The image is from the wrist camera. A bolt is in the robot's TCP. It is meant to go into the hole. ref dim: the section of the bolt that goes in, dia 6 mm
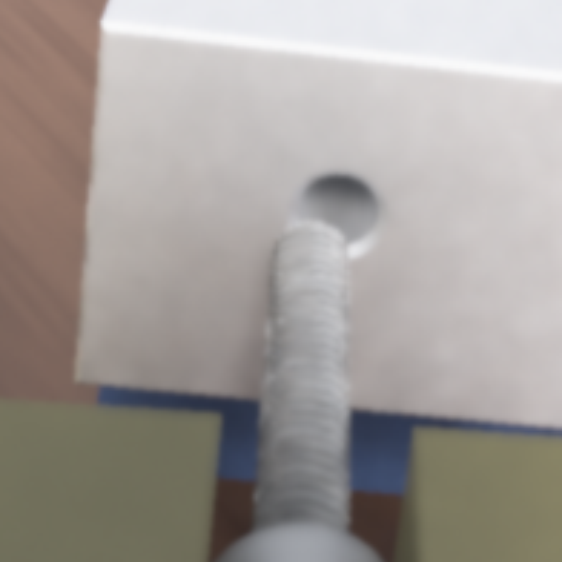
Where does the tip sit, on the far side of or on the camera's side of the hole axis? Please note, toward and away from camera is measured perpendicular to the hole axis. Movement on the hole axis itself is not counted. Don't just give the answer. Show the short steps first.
Tip at [310, 252], hole at [337, 214]
Gap along the axis ≈ 5.2 mm
Pushed straight in, it lands at [314, 220]
Its miss has a component of 7.6 px away from the camera
Scale that way ≈ 11.29 px/mm
Offset = 7.6 / 11.29 = 0.7 mm
So: Far side
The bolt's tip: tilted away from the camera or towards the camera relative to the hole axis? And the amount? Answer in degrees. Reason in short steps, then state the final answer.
If it were straight, the bolt would be seen about 29° from end-on
It's seen about 31° from end-on
Its tail end leans 31 - 29 = 2° away from the camera, so its tip points towards the camera
So: Towards, 2 deg
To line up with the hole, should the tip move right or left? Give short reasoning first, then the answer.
Tip at [310, 252], hole at [337, 214]
Gap along the axis ≈ 5.2 mm
Pushed straight in, it lands at [314, 220]
Its miss has a component of 22.4 px left
Scale that way ≈ 12.76 px/mm
Offset = 22.4 / 12.76 = 1.8 mm
So: Right
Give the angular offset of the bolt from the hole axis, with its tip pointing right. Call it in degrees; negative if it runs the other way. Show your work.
Tip at [310, 252]
30 mm back along its center line: [301, 499]
If it were straight, that would be at [282, 484]
The difference has a component of 20.3 px right
At about 15.88 px/mm, that's 20.3 / 15.88 = 1.3 mm
Its tail end leans asin(1.3 / 30) = 2° that way, so its tip points left
So: -2
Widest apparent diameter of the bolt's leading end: 76 px
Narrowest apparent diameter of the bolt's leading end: 65 px
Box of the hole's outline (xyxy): [296, 178, 378, 251]
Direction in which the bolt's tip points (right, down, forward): [-0.09, -0.40, 0.91]
